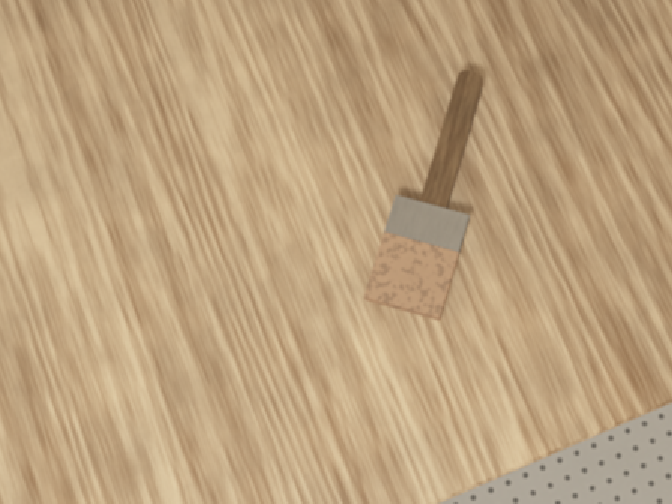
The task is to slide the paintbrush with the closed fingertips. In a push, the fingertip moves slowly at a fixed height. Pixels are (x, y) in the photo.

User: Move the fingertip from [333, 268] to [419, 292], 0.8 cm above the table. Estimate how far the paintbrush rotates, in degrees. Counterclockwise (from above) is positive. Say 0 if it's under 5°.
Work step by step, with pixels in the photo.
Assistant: In the photo, it goes mostly right.
The center of mass is at [430, 213].
The push's line passes below the center of mass.
Pushing right, below the center of mass, turns it counterclockwise.
Answer: 23
